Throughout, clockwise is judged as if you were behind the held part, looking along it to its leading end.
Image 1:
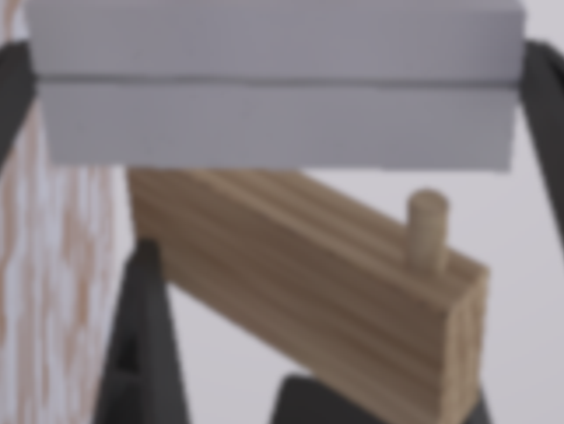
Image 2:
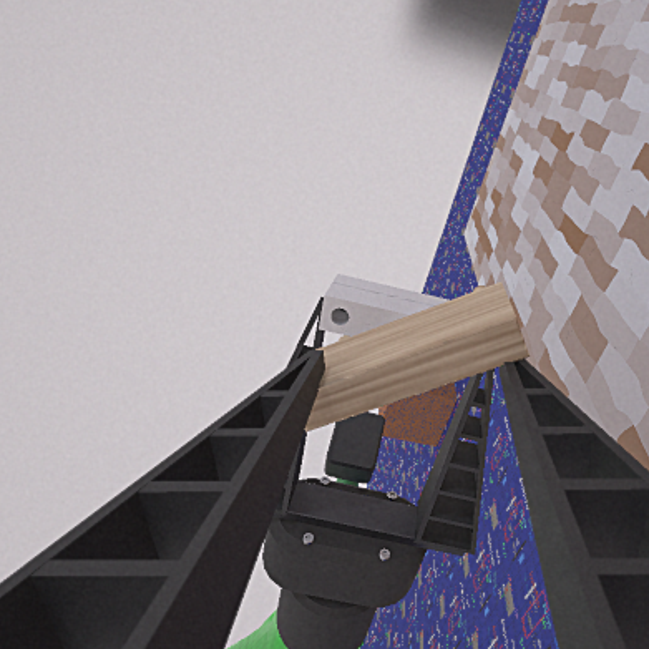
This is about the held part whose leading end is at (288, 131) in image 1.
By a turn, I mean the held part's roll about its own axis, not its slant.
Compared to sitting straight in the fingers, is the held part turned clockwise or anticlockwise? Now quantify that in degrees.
20.7° anticlockwise

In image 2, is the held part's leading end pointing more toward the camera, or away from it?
away
